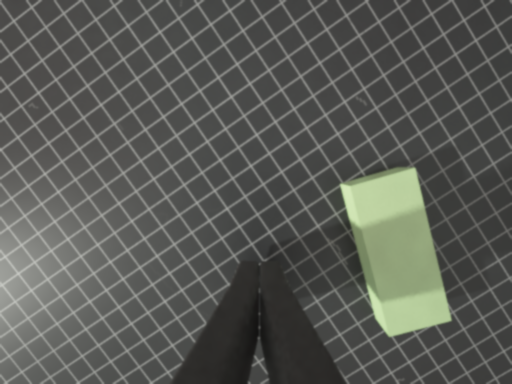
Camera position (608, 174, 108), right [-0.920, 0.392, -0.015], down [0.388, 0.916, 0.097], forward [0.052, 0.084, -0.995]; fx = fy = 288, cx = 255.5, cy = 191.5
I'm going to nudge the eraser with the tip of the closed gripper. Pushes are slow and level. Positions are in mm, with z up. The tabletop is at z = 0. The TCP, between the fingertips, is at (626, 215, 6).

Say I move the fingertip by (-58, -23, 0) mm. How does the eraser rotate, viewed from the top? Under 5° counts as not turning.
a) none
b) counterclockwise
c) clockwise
c

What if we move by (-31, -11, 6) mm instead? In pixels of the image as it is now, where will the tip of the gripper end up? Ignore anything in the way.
(331, 230)

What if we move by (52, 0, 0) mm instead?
(133, 337)

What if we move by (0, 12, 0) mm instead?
(272, 316)

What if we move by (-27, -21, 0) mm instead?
(306, 206)
